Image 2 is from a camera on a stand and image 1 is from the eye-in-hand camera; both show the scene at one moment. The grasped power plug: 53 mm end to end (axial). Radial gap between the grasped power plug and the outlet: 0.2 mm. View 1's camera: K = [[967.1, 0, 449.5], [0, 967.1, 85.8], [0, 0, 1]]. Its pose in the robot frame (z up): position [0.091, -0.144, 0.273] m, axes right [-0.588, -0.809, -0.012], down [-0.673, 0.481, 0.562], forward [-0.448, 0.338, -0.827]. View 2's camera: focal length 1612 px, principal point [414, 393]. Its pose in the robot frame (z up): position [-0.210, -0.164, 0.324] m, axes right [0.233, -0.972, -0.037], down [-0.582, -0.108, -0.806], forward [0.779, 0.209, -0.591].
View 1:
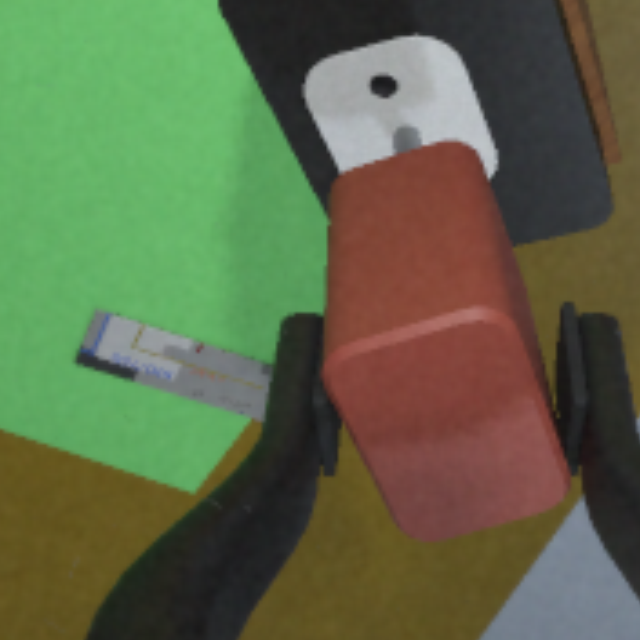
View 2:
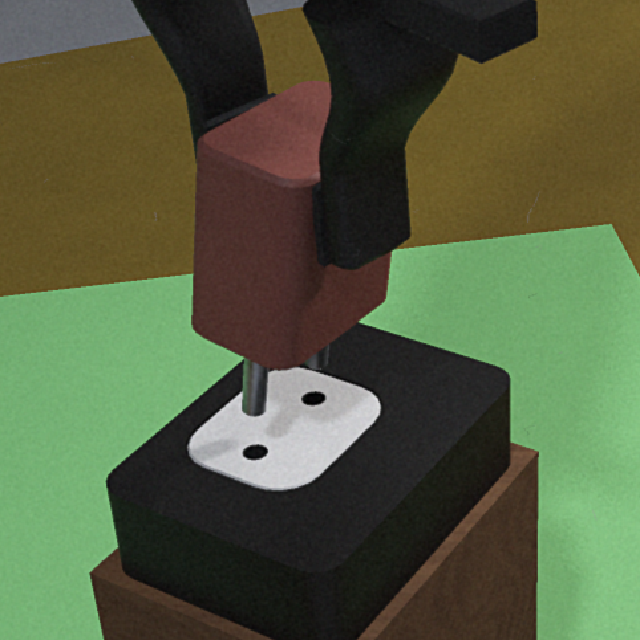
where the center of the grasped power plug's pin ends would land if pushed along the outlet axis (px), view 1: [427, 138]
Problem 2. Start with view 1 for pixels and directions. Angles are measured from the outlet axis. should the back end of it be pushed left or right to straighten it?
left
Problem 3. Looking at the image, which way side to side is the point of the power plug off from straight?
Left
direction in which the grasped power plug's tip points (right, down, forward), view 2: [-0.11, 0.80, 0.59]
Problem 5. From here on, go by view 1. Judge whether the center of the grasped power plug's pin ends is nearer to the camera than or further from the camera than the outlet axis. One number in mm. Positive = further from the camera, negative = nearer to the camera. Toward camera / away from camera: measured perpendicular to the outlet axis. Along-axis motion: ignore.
+1.5
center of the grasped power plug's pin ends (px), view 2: [285, 387]
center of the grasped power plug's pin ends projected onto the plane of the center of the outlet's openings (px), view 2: [290, 438]
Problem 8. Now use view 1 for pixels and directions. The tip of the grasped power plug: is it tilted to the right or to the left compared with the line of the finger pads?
left
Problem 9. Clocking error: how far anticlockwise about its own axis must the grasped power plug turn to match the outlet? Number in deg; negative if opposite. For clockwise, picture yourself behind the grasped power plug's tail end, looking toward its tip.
+1
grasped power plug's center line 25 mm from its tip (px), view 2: [294, 271]
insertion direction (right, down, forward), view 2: [0.04, 0.81, 0.59]
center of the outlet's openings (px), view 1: [402, 130]
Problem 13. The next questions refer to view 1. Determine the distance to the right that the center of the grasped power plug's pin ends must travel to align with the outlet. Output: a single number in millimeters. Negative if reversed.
-4.3
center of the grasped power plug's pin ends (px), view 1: [425, 183]
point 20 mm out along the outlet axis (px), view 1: [395, 207]
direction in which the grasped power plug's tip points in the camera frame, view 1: [-0.08, -0.47, 0.88]
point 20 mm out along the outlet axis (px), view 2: [275, 336]
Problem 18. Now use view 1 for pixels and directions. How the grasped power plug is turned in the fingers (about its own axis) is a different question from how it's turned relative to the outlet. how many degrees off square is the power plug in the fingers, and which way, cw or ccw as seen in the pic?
17° ccw
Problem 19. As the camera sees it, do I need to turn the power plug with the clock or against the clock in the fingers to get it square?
with
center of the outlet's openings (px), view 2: [285, 424]
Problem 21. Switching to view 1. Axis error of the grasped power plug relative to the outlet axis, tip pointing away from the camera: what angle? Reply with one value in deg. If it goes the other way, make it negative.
+7
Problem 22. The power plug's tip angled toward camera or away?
away
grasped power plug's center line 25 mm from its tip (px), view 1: [436, 282]
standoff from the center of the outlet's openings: 11.9 mm
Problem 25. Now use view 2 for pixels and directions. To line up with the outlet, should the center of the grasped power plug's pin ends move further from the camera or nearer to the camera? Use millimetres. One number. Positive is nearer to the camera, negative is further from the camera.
-4.5
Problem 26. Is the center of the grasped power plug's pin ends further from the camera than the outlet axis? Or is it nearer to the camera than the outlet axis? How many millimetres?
nearer, 4.5 mm
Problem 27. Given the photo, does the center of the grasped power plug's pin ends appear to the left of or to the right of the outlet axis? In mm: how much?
right, 0.8 mm
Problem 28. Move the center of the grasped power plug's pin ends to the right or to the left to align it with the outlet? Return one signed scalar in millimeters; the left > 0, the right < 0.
+0.8
